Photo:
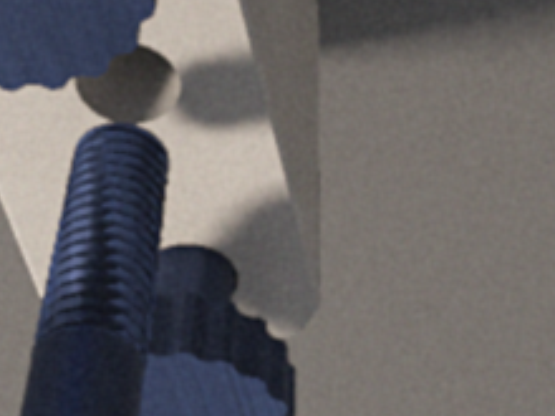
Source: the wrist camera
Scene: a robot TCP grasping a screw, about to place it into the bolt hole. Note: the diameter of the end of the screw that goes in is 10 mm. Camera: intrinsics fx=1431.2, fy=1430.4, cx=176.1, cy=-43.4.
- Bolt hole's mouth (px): [127, 83]
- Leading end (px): [122, 157]
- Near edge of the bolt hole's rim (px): [134, 42]
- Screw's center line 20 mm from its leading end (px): [97, 310]
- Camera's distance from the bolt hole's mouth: 14.7 cm
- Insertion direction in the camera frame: [0.08, -0.56, 0.83]
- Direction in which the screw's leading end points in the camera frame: [0.08, -0.56, 0.83]
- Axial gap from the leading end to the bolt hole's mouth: 0.79 cm
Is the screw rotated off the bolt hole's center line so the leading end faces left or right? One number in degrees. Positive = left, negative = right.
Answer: 0
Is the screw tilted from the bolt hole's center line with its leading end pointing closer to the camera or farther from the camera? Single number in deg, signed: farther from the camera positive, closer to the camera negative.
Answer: 0
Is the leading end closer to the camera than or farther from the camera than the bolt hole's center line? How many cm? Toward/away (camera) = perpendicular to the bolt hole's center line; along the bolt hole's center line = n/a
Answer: 0.28 cm farther
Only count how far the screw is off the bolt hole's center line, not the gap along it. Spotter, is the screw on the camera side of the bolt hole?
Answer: No
